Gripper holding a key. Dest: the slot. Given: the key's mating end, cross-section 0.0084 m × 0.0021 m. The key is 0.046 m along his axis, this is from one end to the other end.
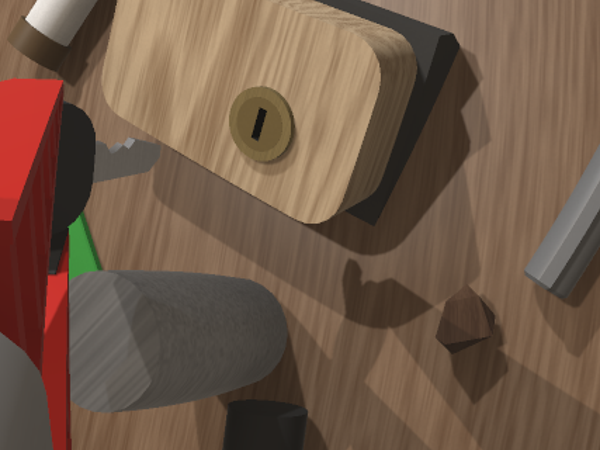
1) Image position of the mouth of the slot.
(259, 124)
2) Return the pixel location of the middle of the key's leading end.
(156, 150)
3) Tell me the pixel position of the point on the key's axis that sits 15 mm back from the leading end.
(104, 159)
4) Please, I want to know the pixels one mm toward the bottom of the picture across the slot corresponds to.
3.8
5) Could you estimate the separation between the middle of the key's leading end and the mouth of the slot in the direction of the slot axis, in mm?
38 mm
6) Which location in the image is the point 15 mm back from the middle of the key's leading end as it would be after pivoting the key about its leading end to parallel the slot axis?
(106, 161)
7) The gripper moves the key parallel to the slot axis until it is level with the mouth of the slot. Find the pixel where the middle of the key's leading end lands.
(256, 125)
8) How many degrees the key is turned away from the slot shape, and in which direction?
10° counterclockwise
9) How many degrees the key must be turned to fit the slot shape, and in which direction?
10° clockwise
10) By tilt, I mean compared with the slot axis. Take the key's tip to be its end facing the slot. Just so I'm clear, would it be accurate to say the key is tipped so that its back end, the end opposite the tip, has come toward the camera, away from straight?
No
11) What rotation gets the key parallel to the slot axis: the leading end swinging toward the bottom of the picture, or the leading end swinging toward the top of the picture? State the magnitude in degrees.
Up, 2 deg
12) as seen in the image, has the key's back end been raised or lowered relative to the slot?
it's been raised.
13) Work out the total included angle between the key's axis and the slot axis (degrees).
3 deg
